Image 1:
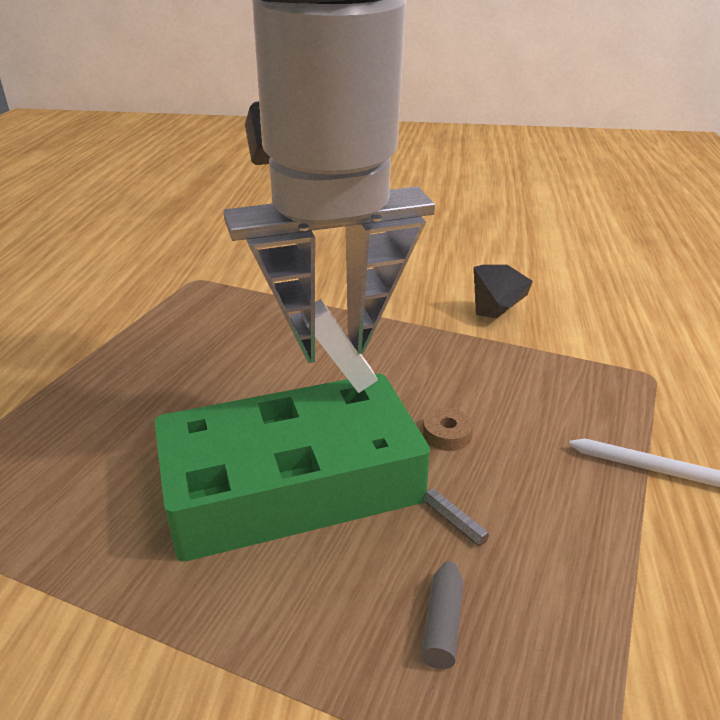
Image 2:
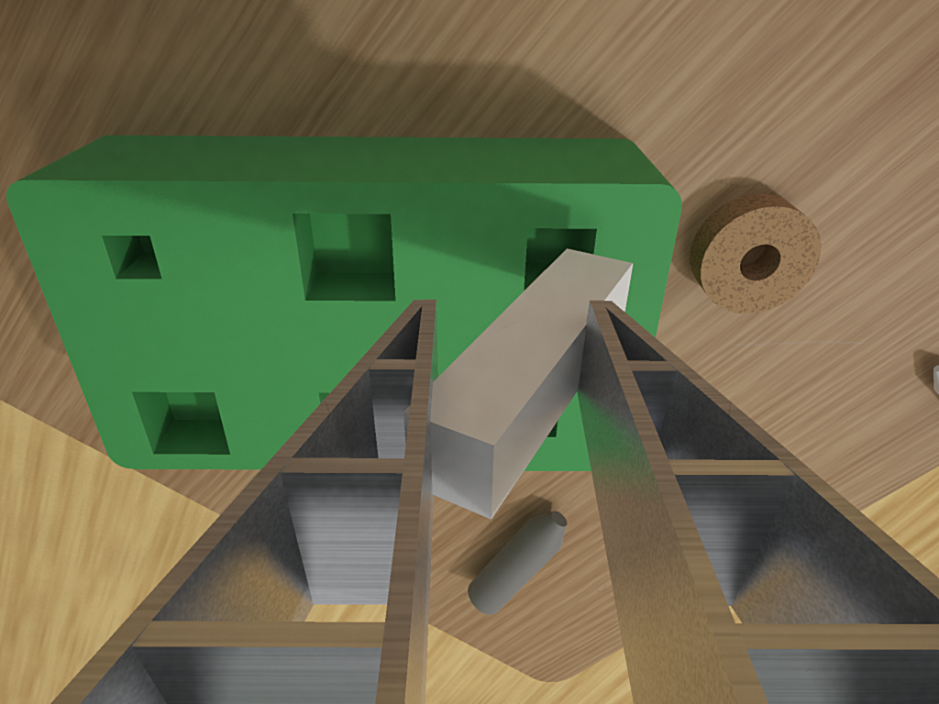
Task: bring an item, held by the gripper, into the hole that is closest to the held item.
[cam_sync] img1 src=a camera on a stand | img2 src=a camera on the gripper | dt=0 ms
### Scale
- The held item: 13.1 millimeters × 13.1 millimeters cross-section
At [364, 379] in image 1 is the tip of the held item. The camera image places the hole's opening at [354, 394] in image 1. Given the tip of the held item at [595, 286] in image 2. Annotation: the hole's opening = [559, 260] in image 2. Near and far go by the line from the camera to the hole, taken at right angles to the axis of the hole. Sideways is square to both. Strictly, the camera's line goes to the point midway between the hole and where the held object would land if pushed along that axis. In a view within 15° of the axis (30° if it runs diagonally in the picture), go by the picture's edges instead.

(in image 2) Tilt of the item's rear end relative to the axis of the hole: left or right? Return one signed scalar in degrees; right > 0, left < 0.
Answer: -27

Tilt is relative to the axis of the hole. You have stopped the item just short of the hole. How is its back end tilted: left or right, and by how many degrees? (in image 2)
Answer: Left, 27°

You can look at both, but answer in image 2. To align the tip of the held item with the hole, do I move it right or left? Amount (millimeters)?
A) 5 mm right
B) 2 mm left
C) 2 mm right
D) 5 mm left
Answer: D

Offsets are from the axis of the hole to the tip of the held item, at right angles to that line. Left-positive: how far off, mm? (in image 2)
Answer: -5 mm

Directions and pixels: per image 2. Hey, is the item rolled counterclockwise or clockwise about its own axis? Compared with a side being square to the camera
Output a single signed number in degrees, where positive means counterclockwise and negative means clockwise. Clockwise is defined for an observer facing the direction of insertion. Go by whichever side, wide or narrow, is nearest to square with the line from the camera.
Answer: 28

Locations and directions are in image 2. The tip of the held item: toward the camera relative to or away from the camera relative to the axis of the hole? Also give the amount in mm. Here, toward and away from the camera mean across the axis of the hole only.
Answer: away, 3 mm
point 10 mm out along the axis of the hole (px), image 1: [354, 380]
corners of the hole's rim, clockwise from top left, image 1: [339, 390], [362, 385], [369, 399], [346, 404]
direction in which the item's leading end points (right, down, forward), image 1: [0.46, 0.63, 0.63]
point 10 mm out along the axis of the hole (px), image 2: [565, 281]
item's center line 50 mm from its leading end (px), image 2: [474, 434]
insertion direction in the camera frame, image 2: [0.00, -0.54, 0.84]
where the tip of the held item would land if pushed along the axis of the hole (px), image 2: [586, 264]
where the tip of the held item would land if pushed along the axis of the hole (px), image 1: [364, 394]

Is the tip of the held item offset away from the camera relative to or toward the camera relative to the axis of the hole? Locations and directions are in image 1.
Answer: away

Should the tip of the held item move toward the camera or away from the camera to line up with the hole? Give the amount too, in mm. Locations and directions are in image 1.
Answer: toward, 1 mm
